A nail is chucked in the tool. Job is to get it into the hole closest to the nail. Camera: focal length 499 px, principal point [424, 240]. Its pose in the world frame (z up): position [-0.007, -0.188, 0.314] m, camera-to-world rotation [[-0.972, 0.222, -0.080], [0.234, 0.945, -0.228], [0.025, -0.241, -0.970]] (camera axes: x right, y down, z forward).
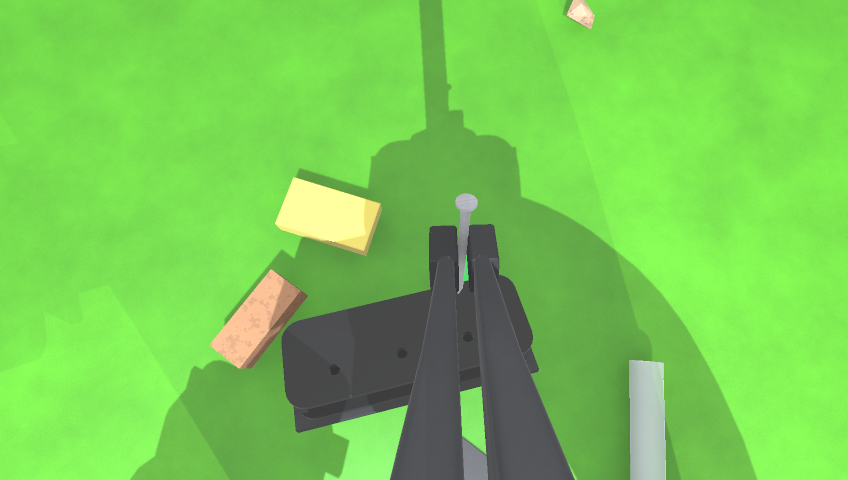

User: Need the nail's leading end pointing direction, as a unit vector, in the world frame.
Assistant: [0.07, 0.41, -0.91]
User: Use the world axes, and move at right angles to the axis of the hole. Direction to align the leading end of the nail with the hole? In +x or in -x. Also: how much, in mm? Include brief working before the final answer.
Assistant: Move right ≈ 4.5 mm, along [-0.96, 0.27, 0.10]
Move away from the camera ≈ -5.0 mm, along [-0.29, -0.90, -0.32]
x: 4.5 × -0.96 + -5.0 × -0.29 = -2.9 mm
=> -x, 2.9 mm
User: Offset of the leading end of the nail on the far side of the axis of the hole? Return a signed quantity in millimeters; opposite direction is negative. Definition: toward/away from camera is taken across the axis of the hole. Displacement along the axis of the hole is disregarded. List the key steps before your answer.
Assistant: Leading end at [458, 293], hole at [468, 336]
Gap along the axis ≈ 32.1 mm
Pushed straight in, it lands at [458, 325]
Its miss has a component of 10.4 px away from the camera
Scale that way ≈ 2.09 px/mm
Offset = 10.4 / 2.09 = 5.0 mm
=> 5.0
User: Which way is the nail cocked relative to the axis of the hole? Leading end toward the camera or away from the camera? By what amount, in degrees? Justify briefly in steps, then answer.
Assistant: Leading end at [458, 293]
50 mm back along its center line: [465, 208]
If it were straight, that would be at [458, 220]
The difference has a component of 12.2 px away from the camera
At about 2.56 px/mm, that's 12.2 / 2.56 = 4.8 mm
Its rear end leans asin(4.8 / 50) = 6° that way, so its leading end points toward the camera
=> toward, 6°
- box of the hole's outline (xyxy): [462, 331, 473, 341]
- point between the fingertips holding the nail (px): [461, 241]
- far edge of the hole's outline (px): [468, 331]
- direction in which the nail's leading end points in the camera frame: [0.00, 0.62, 0.78]
